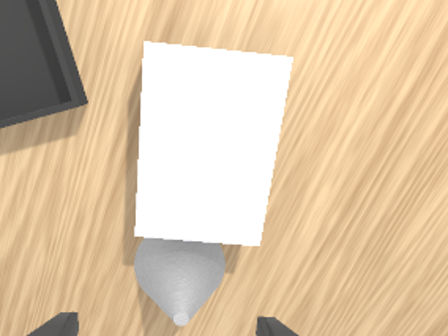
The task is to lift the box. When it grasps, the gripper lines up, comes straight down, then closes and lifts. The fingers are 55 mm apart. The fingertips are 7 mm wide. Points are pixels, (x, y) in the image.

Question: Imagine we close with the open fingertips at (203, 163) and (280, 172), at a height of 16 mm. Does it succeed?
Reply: No.
